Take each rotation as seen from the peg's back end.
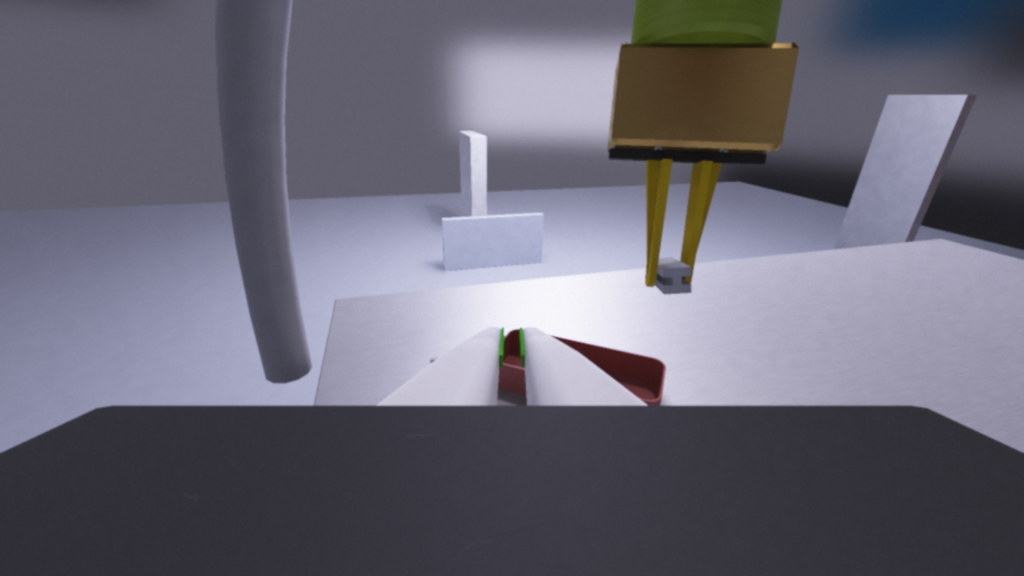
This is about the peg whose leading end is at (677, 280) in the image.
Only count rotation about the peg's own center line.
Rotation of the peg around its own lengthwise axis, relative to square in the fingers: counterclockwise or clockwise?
Clockwise

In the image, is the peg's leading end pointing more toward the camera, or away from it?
Toward
